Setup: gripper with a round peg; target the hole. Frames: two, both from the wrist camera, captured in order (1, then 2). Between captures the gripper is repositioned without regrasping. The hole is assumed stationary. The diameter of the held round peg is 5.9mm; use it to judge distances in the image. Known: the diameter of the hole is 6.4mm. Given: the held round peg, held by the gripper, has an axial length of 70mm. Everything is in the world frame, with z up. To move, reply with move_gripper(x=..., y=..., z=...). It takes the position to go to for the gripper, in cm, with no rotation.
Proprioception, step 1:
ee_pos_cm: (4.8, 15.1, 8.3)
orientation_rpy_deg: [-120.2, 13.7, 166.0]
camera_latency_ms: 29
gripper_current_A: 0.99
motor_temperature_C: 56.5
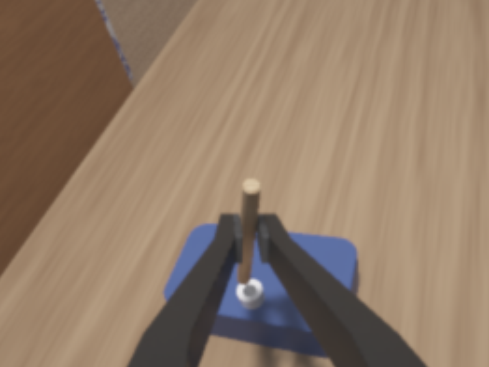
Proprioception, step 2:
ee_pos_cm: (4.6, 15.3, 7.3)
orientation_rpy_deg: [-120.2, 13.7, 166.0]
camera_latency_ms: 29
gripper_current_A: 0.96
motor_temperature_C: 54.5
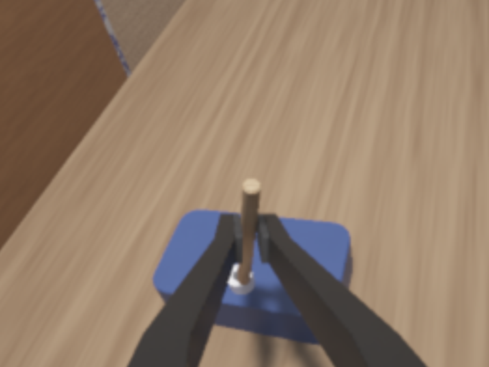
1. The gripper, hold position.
move_gripper(x=4.6, y=15.3, z=7.3)
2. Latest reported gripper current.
0.96 A
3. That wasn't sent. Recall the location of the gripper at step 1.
(4.8, 15.1, 8.3)
